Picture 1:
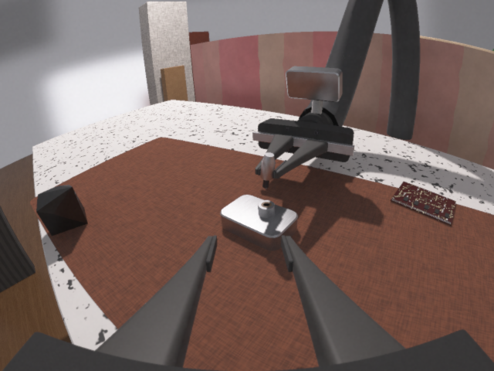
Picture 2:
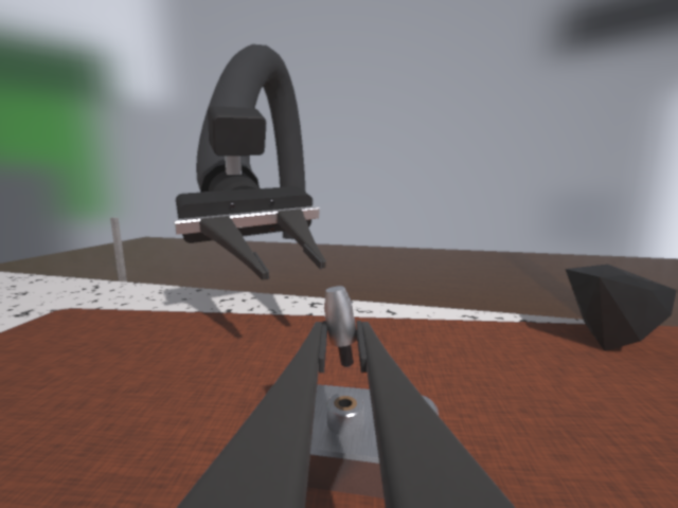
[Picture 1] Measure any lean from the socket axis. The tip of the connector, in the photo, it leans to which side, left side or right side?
left
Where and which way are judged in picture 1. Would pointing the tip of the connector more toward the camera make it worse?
No
